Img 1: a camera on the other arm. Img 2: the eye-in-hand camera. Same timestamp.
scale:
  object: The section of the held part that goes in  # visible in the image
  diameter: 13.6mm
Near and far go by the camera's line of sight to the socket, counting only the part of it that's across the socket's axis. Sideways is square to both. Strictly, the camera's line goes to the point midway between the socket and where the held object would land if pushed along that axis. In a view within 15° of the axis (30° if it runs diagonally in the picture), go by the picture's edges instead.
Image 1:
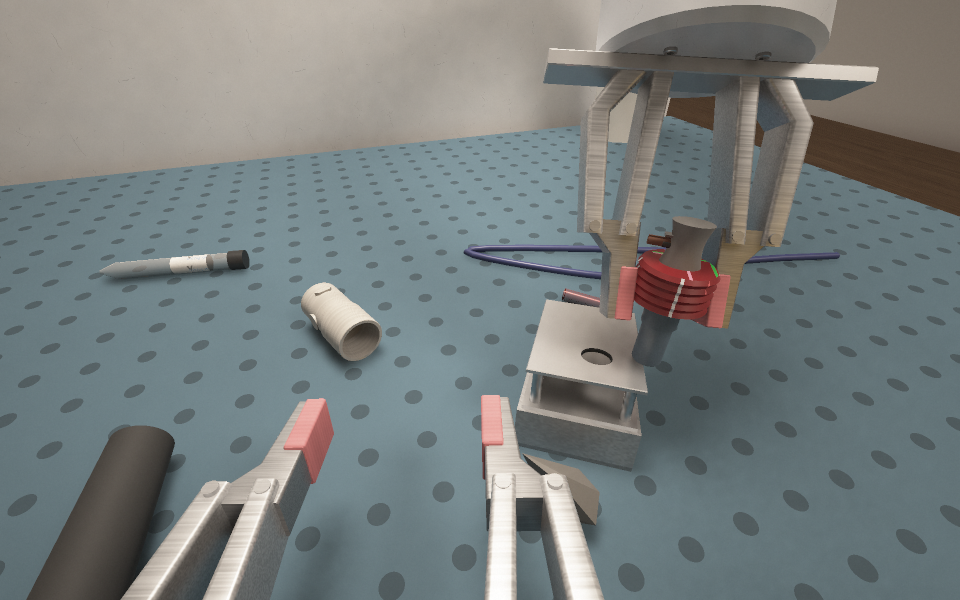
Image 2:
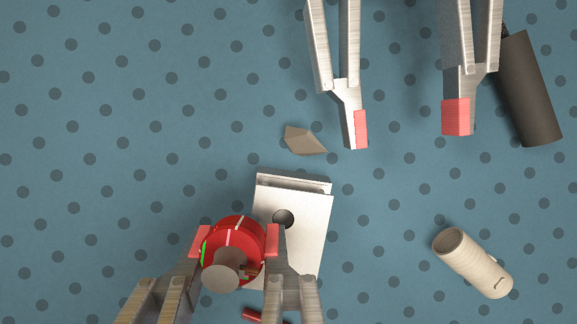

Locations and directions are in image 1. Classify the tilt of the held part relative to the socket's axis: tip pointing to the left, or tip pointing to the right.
Left

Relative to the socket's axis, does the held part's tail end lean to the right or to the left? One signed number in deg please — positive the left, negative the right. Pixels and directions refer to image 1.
-4

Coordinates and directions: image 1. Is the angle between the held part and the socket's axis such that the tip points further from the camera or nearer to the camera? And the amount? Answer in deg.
4 degrees further

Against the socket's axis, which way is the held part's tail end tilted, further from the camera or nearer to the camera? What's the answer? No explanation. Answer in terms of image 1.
Nearer
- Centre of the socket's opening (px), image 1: [596, 356]
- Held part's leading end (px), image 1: [645, 358]
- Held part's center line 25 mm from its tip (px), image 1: [661, 314]
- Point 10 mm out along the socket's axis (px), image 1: [600, 338]
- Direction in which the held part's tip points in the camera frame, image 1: [-0.09, 0.86, 0.50]
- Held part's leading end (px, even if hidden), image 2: [248, 222]
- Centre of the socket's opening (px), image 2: [283, 219]
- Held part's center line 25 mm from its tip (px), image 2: [240, 237]
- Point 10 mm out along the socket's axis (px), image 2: [283, 226]
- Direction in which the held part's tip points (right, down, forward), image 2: [0.03, -0.14, 0.99]
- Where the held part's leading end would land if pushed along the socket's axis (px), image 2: [248, 221]
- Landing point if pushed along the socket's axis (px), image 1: [645, 359]

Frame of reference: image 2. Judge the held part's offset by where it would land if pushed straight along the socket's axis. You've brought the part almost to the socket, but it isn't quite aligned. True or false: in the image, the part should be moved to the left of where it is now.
False

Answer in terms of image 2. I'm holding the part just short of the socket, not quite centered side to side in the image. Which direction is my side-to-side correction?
Rightward.
